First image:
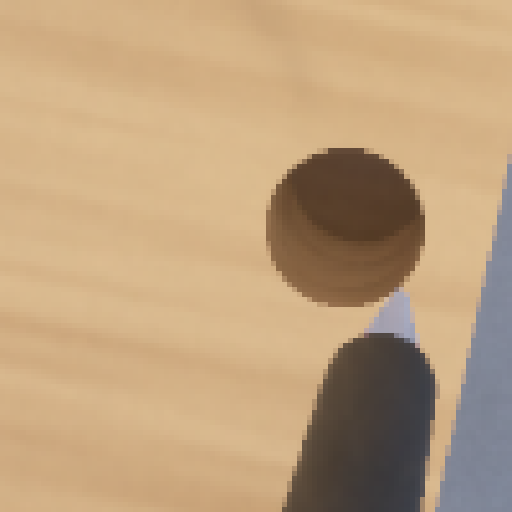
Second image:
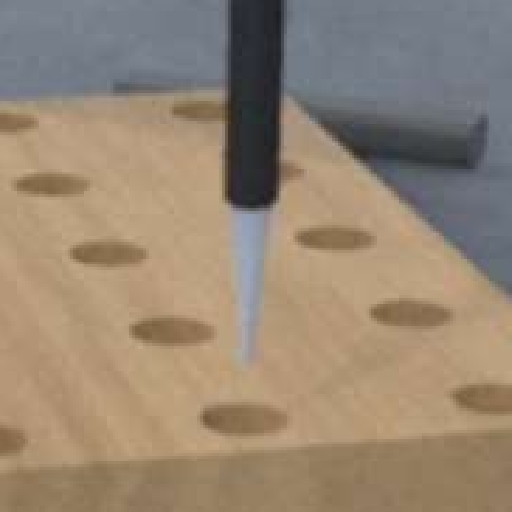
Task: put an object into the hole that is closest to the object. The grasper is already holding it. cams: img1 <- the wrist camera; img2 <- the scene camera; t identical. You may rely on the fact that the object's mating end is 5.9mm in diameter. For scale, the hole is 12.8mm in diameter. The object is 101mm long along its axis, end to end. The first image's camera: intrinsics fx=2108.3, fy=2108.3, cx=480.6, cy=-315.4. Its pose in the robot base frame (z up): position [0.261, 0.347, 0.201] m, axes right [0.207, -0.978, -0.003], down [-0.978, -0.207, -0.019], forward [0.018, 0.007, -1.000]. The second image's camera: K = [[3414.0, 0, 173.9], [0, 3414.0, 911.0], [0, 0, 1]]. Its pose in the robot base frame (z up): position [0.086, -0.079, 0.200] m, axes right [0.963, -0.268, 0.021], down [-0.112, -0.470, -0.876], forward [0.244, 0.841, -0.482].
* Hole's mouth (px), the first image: [345, 227]
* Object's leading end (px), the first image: [400, 297]
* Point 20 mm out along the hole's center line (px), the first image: [326, 295]
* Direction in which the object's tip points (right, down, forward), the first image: [0.02, 0.03, 1.00]
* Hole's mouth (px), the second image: [244, 419]
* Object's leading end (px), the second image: [246, 361]
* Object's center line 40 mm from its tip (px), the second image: [254, 67]
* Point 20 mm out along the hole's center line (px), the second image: [248, 280]
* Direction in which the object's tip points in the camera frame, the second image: [-0.02, 0.88, 0.47]
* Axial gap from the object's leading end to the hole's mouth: 10.4 mm
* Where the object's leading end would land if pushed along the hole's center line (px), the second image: [243, 433]
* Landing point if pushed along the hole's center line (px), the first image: [405, 262]
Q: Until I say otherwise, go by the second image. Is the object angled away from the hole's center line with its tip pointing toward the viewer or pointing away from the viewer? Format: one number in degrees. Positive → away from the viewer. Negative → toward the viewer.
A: -1
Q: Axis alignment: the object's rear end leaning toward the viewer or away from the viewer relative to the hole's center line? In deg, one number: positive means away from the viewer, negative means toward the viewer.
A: 1
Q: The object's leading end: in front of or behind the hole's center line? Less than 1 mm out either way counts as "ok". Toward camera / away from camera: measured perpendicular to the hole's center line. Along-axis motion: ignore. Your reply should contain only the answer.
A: In front
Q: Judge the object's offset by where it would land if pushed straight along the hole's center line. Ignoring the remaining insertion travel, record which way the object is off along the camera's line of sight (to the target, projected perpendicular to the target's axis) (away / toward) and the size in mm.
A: Toward, 5.5 mm
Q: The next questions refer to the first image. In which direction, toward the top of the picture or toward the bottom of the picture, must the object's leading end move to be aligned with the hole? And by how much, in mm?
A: Up, 2.7 mm
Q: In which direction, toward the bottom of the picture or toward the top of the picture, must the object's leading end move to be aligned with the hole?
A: Up
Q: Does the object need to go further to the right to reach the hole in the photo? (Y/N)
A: N
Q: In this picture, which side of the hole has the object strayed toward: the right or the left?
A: It has strayed toward the right.
